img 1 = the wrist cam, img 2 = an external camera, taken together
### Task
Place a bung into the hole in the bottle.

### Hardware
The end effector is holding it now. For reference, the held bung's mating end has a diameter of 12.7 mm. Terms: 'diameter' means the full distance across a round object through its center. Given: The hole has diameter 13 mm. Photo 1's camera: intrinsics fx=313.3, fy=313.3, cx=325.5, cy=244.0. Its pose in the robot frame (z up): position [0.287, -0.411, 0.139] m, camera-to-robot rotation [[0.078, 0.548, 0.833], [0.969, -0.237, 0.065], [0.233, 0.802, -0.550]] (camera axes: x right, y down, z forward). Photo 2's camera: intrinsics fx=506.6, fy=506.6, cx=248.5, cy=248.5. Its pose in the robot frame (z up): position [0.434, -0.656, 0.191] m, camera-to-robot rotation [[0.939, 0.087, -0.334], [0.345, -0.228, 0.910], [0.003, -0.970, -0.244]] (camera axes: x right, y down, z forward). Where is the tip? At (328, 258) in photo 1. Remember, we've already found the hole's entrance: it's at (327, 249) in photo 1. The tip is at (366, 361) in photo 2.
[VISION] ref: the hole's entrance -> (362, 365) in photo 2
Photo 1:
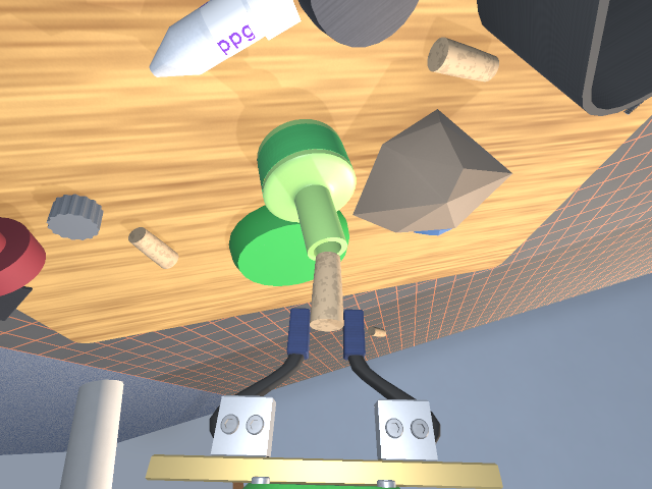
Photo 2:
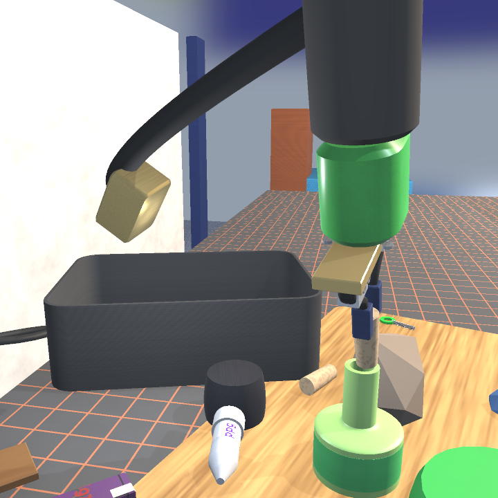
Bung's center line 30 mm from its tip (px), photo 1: (326, 322)
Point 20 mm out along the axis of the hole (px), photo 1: (339, 289)
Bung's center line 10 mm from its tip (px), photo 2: (366, 346)
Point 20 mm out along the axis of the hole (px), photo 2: (364, 331)
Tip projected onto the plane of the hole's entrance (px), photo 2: (366, 367)
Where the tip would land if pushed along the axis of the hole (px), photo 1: (326, 253)
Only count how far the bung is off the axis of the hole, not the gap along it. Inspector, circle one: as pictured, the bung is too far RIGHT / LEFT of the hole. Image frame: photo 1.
Left
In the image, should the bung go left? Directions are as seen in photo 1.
No
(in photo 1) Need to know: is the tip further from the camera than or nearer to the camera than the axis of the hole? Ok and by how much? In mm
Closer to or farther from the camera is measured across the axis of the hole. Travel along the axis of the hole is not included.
Further, 2.2 mm
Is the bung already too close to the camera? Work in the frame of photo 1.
No
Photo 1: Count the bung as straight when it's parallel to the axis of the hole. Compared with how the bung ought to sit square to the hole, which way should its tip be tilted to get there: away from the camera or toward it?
Toward it
